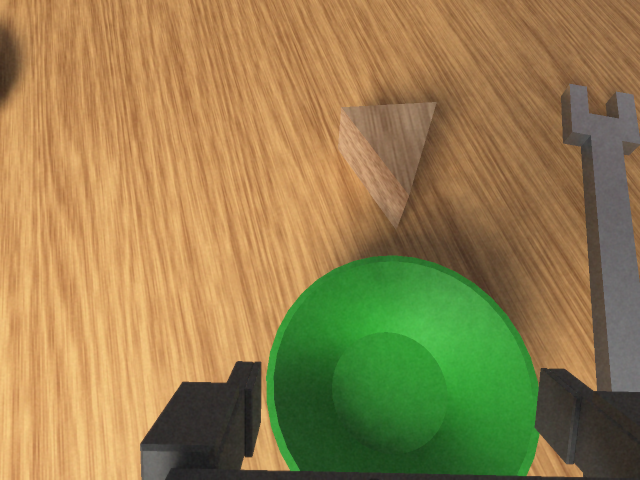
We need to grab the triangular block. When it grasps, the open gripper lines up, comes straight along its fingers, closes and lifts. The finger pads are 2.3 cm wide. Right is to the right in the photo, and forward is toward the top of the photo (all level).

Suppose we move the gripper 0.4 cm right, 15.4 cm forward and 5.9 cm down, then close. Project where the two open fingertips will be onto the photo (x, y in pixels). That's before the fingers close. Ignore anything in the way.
(292, 151) and (442, 154)

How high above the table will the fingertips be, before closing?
3.0 cm

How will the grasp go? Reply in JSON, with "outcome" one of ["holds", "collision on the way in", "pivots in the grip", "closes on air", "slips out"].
{"outcome": "holds"}
